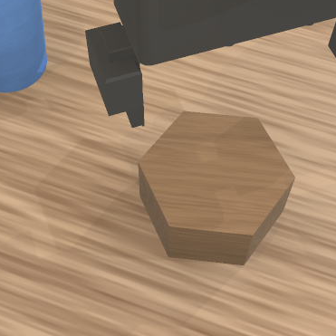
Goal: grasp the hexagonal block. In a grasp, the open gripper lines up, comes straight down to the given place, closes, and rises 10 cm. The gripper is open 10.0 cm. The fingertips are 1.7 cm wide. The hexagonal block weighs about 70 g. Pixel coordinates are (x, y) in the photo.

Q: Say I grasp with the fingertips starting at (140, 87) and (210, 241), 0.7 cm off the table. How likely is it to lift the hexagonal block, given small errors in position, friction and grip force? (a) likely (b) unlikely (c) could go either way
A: b
